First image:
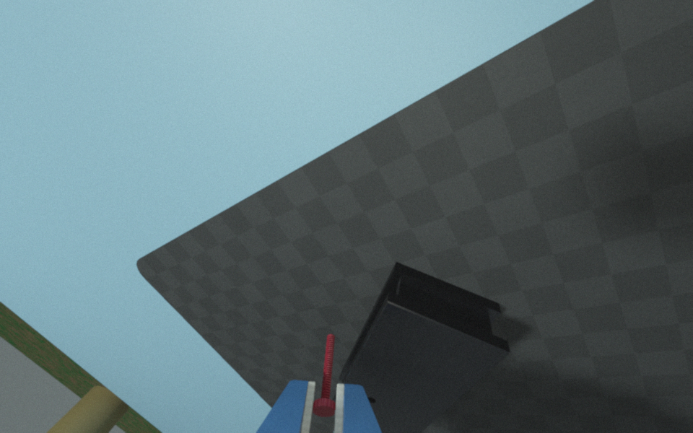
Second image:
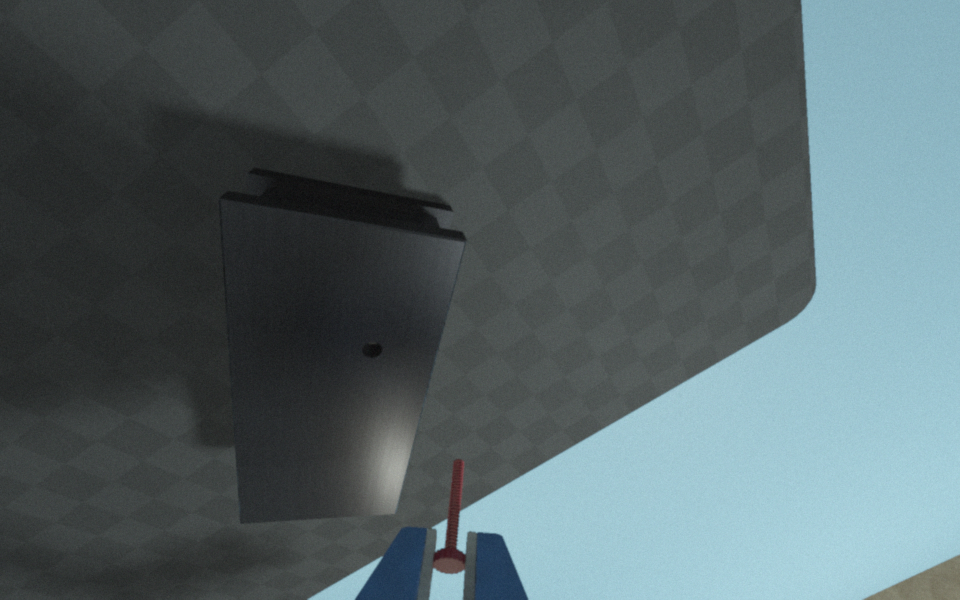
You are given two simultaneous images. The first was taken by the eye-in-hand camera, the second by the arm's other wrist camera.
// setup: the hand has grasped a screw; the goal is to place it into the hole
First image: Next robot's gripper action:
Tilt the screw's back end 14 degrees left, pivoting on its tip. Shift the screw 22.6 mm right and 37.5 mm farther from the camera. Then push it straight in.
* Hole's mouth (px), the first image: (371, 400)
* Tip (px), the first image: (331, 336)
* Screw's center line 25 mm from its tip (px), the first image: (324, 410)
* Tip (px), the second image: (458, 462)
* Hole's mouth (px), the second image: (372, 350)
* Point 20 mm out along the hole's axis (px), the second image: (370, 424)
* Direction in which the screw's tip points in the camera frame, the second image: [0.04, -0.52, 0.85]
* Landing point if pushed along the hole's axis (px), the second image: (457, 455)
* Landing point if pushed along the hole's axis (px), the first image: (332, 331)
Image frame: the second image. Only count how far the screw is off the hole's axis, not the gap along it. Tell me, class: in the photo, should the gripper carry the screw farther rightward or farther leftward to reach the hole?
It should carry it farther leftward.
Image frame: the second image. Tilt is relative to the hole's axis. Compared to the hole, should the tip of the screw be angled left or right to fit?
Left.
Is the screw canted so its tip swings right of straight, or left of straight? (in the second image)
Right
